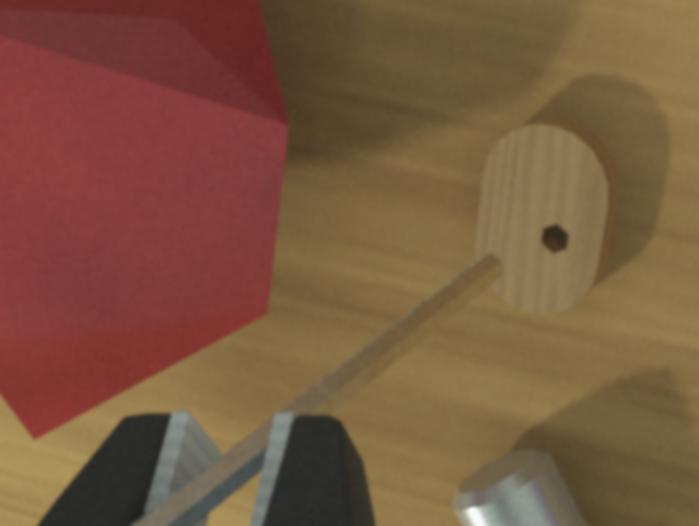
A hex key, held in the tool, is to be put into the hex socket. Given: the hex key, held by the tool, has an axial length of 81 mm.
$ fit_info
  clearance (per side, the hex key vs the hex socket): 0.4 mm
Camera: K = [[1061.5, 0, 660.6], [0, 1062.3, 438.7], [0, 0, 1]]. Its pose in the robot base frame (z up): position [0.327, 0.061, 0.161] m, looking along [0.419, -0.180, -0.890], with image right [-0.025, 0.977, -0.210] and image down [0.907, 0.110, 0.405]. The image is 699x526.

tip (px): (493, 265)
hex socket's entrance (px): (555, 238)
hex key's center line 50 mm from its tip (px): (226, 474)
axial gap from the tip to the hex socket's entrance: 22.4 mm
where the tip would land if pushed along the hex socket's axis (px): (544, 227)
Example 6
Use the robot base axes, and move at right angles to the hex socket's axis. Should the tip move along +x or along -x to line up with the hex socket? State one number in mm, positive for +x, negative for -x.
1.7
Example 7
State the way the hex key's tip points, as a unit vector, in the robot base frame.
[-0.20, 0.22, -0.95]
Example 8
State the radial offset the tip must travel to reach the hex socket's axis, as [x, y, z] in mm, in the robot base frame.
[1.7, 1.7, 0.0]
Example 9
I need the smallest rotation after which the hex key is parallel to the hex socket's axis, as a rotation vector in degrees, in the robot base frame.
[-13, -12, 0]
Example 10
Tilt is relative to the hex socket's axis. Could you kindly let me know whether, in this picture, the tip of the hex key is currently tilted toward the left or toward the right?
The tip is tilted toward the right.
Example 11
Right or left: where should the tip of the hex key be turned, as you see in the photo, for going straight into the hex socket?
left
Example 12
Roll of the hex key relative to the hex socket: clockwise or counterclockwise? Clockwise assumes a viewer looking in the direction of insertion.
counterclockwise
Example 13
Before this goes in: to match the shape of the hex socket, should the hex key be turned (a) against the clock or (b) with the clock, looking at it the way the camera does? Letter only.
b
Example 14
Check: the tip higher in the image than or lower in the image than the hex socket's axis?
higher
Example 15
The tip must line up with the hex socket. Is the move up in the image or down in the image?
down
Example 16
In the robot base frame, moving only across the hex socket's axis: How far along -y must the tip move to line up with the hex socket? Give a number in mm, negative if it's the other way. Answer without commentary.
-1.7
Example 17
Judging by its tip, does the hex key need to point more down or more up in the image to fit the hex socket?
down
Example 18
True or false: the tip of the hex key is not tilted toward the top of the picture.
False
